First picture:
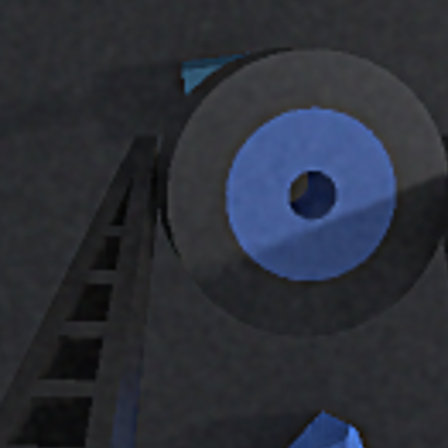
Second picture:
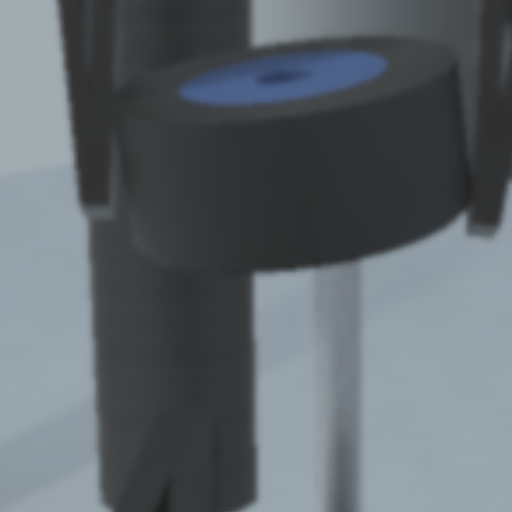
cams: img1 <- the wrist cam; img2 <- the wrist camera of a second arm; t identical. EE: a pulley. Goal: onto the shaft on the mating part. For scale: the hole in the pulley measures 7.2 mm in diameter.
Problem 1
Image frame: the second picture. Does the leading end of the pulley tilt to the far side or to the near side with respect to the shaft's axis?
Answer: Far side

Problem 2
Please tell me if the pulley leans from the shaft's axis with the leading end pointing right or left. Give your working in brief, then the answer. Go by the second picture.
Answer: Leading end at (304, 221)
10 mm back along its center line: (293, 142)
If it were straight, that would be at (303, 140)
The difference has a component of 10.5 px left
At about 8.19 px/mm, that's 10.5 / 8.19 = 1.3 mm
Its tail end leans asin(1.3 / 10) = 7° that way, so its leading end points right
Answer: Right

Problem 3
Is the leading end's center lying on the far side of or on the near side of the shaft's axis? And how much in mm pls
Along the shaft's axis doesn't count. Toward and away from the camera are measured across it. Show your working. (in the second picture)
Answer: The second picture: leading end at (304, 221), shaft at (337, 260)
The first picture: leading end at (286, 180), shaft at (257, 250)
Let g be the gap along the axis, d the offset away from the second picture's camera, and s the offset to the right in the second picture
s ≈ -4.1 mm
In the second picture it looks 4.9 mm out along the axis: 0.98 g + 0.21 d = 4.9
In the first picture it looks -9.9 mm out along the axis: 0.27 g + 0.94 d - 0.2 s = -9.9
Solving: g = 7.9 mm, d = -13.7 mm
Answer: Near side, 13.7 mm

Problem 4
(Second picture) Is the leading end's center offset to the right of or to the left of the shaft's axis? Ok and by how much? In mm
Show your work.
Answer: Leading end at (304, 221), shaft at (337, 260)
Gap along the axis ≈ 7.9 mm
Pushed straight on, it lands at (305, 284)
Its miss has a component of 32.3 px left
Scale that way ≈ 7.79 px/mm
Offset = 32.3 / 7.79 = 4.1 mm
Answer: Left, 4.1 mm
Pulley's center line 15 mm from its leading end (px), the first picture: (307, 192)
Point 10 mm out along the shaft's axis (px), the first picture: (260, 266)
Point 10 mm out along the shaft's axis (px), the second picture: (336, 184)
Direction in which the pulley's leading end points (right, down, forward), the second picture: [0.12, 0.90, 0.43]
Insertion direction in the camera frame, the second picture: [-0.01, 0.94, 0.35]
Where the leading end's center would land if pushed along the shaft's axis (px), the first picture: (282, 170)

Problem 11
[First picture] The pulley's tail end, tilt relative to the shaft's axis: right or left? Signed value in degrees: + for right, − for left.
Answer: +7

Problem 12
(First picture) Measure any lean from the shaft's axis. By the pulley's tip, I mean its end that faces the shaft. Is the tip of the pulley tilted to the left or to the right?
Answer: The tip is tilted to the left.
